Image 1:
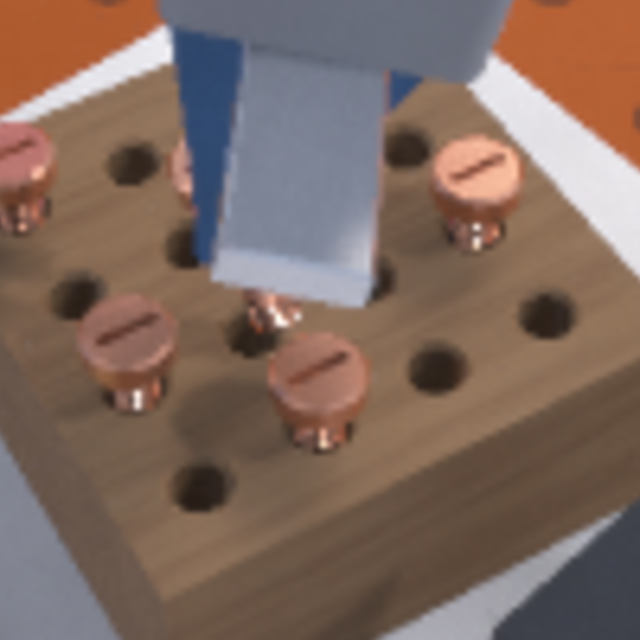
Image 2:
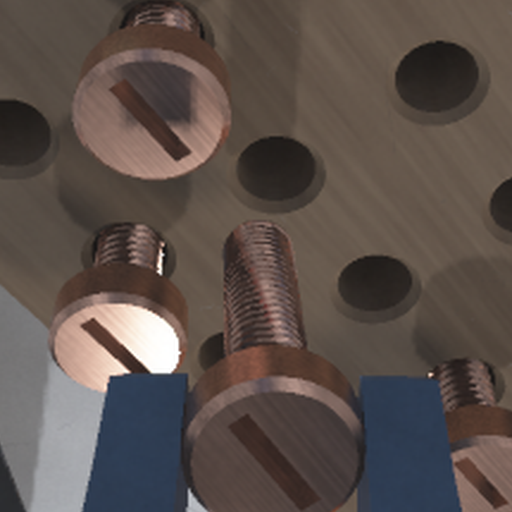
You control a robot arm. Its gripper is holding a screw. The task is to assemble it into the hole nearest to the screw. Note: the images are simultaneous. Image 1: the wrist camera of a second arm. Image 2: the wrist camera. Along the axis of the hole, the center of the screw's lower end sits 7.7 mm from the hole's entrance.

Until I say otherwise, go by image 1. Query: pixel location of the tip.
[277, 313]
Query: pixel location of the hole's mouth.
[251, 330]
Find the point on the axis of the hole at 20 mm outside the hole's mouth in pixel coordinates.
[247, 252]
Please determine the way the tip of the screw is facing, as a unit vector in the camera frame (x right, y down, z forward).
[0.24, 0.64, 0.73]
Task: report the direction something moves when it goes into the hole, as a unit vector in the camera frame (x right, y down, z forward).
[0.01, 0.62, 0.78]
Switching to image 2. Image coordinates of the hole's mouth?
[276, 175]
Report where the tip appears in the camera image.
[258, 250]
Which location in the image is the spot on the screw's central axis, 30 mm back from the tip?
[270, 413]
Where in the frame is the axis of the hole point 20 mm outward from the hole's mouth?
[280, 295]
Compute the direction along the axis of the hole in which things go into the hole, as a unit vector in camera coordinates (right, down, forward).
[-0.02, -0.53, 0.85]
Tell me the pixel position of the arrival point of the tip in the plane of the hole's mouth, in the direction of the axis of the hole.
[257, 206]
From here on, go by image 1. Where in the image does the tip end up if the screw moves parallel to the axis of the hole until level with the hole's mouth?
[278, 342]
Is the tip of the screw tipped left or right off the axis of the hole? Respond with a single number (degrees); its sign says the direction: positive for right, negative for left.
+13
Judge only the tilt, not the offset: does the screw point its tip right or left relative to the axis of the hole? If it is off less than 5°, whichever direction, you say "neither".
right
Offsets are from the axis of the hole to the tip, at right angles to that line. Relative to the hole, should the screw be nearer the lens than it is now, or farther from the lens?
Farther
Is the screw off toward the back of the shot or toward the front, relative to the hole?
Toward the front
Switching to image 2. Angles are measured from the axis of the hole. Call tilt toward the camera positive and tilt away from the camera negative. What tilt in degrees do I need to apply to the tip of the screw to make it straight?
+13°
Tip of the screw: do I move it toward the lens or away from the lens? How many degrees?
Toward the lens, 13°
